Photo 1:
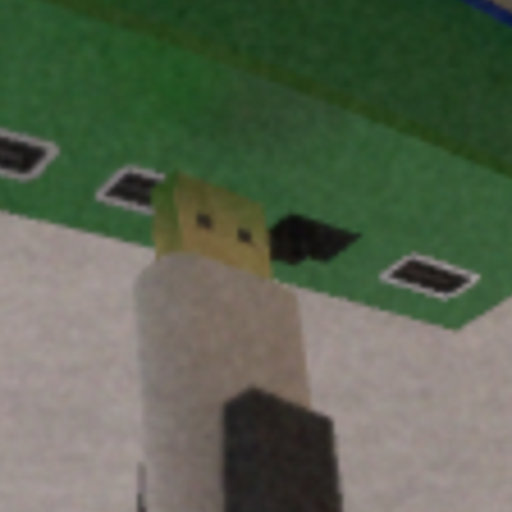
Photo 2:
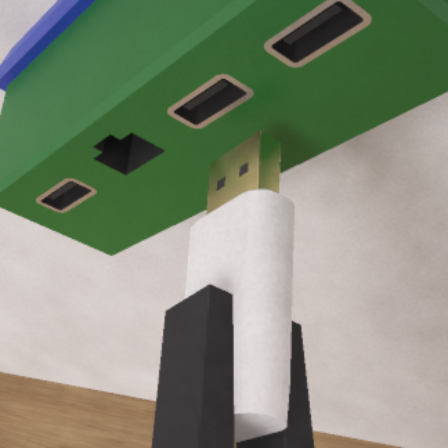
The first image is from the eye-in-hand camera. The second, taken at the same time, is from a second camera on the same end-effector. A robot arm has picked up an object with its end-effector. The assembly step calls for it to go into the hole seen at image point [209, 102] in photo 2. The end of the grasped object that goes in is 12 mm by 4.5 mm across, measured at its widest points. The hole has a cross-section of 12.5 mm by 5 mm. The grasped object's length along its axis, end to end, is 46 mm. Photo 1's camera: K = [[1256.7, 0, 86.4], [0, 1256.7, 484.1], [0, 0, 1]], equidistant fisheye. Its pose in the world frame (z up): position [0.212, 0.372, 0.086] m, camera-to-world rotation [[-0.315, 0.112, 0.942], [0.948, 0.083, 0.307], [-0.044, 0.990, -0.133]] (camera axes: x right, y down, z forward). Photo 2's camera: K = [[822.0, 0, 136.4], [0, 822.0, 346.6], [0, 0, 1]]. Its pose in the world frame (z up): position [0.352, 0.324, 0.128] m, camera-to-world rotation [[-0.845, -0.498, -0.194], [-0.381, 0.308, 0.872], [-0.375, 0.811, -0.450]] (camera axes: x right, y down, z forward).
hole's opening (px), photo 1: [161, 195]
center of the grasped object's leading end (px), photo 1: [207, 196]
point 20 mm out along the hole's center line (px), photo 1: [187, 350]
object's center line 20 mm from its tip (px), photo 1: [223, 357]
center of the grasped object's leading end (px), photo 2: [244, 152]
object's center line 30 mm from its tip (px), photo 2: [235, 323]
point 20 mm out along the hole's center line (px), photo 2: [192, 215]
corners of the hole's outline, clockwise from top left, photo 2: [172, 111], [223, 77], [248, 92], [196, 125]
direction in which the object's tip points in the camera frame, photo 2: [0.10, -0.91, 0.39]
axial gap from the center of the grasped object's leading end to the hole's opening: 0.5 cm
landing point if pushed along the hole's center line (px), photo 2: [248, 124]
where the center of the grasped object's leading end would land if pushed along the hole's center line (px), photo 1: [199, 157]

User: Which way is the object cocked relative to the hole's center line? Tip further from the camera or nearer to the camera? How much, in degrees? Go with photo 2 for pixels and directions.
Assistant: further, 4.4°

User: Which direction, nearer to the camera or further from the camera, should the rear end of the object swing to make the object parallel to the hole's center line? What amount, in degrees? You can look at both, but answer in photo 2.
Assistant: further, 4.4°

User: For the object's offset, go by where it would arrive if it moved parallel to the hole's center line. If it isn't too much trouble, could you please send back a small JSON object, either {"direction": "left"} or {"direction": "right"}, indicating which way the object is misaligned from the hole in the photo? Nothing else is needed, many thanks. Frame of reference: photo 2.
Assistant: {"direction": "right"}

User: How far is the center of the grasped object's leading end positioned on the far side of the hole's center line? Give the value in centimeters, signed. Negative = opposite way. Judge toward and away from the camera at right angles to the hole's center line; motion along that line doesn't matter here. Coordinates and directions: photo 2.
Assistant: +0.4

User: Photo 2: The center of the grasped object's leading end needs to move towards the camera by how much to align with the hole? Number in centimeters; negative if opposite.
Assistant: +0.4

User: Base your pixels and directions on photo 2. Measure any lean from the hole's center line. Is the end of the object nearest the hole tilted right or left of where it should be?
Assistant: left
